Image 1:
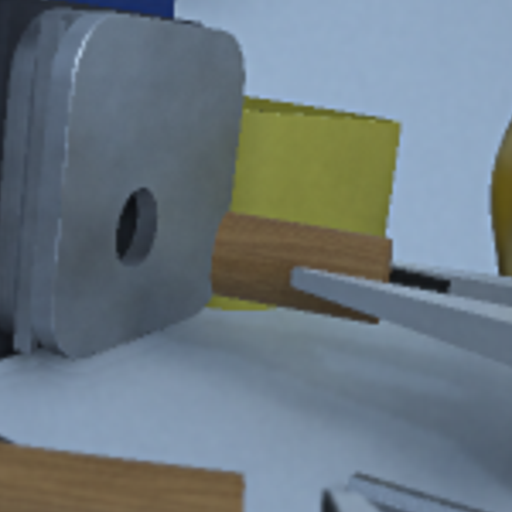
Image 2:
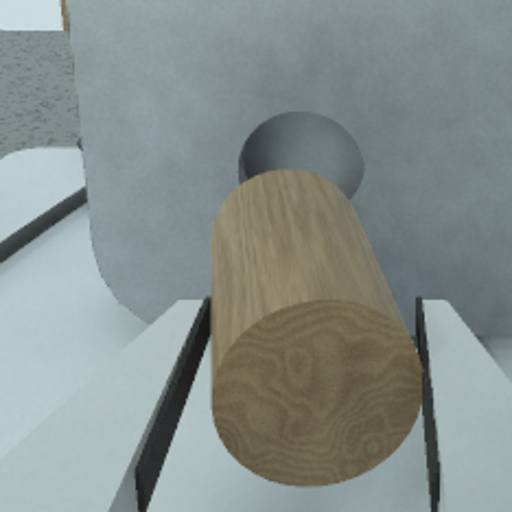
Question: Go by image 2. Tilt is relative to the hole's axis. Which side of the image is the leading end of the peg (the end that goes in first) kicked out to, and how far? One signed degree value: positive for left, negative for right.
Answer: 10°
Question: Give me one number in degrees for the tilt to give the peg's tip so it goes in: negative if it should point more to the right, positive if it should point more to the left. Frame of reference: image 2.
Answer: -10°
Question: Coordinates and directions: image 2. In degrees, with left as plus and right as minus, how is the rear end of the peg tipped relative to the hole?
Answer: -10°
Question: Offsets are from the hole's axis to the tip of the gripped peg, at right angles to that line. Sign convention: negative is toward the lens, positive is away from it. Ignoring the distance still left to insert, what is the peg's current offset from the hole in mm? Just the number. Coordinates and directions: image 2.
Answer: 2
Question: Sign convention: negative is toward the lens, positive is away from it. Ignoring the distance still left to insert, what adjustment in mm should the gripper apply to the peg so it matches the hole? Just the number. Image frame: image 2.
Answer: -2
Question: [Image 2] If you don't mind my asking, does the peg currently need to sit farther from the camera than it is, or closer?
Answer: closer
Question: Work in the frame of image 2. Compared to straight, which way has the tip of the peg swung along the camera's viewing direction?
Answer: Away from the camera
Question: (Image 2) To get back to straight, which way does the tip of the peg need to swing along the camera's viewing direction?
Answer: Toward the camera
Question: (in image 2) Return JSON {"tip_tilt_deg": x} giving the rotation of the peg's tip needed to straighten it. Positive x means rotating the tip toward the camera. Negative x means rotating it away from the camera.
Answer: {"tip_tilt_deg": 3}
